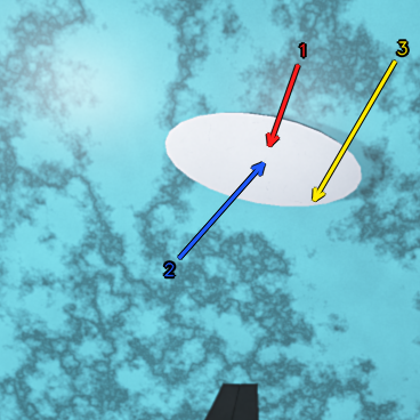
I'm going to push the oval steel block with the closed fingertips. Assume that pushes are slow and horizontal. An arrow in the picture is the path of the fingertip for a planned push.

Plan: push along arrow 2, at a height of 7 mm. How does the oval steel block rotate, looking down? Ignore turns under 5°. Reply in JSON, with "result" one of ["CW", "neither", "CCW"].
{"result": "neither"}
